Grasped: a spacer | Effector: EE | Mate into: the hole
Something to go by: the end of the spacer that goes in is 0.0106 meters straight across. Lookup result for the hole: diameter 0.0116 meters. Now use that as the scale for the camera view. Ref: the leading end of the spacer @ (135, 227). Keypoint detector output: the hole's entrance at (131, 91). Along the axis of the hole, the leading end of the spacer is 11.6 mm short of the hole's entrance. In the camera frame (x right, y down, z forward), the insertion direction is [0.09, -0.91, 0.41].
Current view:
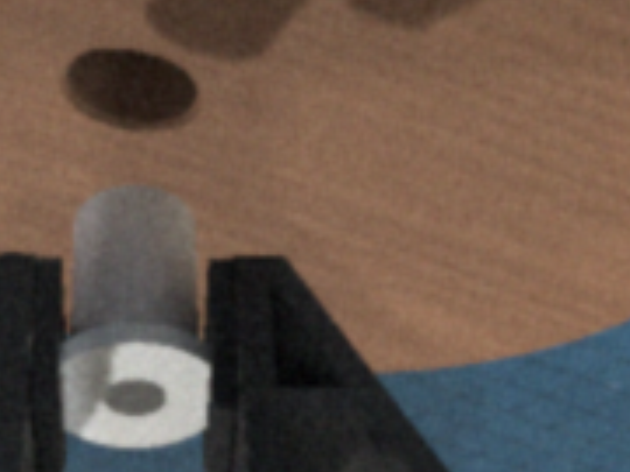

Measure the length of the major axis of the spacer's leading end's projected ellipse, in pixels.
122 px

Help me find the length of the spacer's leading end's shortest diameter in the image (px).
81 px

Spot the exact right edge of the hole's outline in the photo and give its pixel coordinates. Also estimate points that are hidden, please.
(195, 103)

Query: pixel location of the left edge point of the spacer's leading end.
(74, 221)

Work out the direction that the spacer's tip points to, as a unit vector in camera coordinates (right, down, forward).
[-0.07, -0.79, 0.61]

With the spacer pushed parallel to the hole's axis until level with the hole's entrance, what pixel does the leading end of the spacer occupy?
(153, 115)

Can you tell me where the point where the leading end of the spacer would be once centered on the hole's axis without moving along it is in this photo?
(111, 205)

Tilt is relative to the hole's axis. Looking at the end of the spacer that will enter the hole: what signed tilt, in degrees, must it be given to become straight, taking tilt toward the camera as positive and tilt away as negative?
14.7°

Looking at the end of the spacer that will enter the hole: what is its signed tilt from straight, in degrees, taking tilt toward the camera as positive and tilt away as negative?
-14.7°

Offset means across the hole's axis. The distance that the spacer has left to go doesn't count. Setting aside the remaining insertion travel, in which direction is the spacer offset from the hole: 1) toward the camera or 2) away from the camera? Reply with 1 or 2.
2

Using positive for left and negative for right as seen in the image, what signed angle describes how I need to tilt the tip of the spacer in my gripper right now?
-6.6°

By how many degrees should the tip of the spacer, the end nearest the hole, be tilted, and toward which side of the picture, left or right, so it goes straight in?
6.6° to the right
